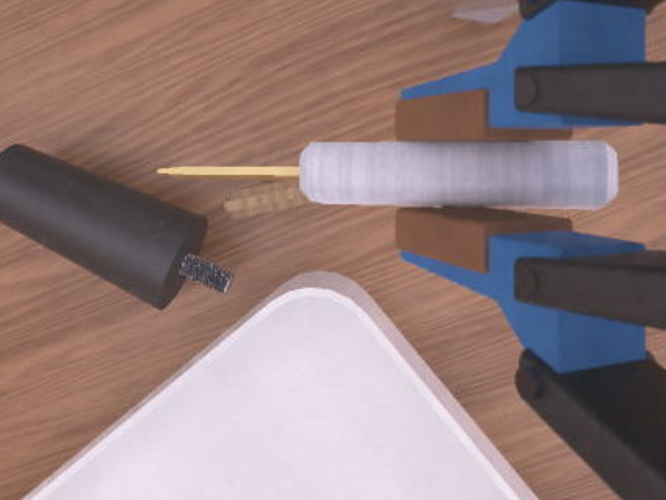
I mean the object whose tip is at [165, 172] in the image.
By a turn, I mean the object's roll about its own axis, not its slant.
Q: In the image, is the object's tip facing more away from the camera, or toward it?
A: away
